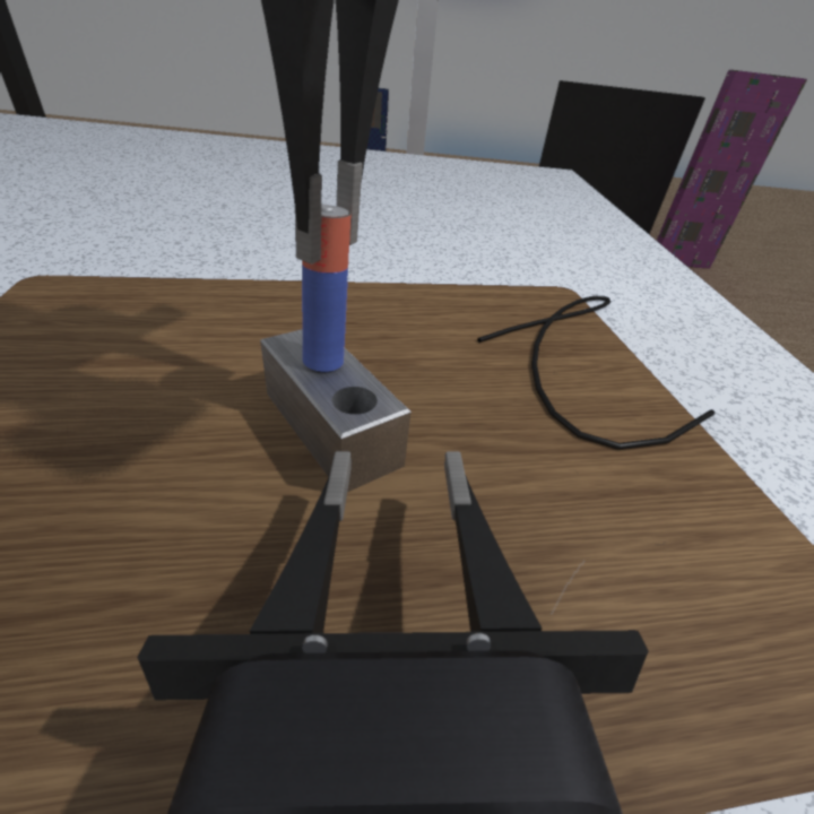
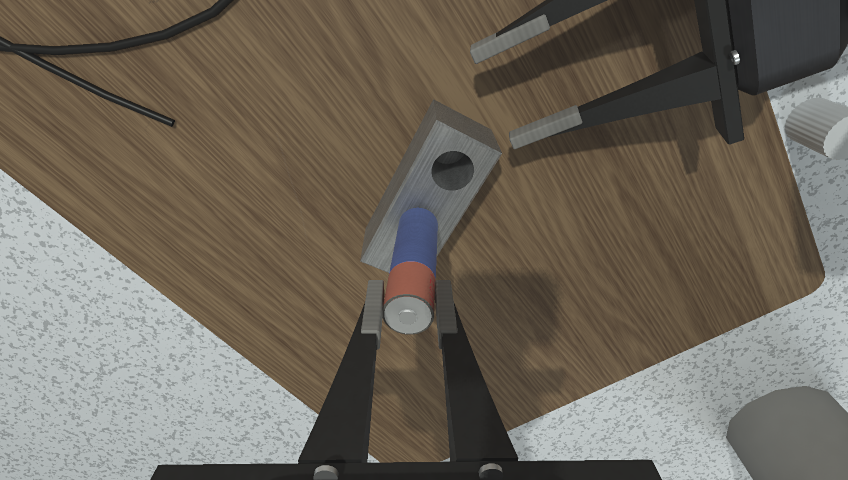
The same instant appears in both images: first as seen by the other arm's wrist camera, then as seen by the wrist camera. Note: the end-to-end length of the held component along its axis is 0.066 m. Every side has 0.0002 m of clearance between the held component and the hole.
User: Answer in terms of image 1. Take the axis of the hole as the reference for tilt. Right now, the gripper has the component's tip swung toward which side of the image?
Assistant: Left
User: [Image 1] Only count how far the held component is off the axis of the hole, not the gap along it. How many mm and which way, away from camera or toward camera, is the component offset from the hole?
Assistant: 27 mm away from the camera.
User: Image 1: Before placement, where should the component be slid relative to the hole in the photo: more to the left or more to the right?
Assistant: It should be slid more to the right.
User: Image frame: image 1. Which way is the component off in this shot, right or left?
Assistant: It's off to the left.
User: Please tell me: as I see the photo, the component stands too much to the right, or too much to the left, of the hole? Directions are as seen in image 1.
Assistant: Too much to the left
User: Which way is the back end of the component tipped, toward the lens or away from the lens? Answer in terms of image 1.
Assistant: Away from the lens
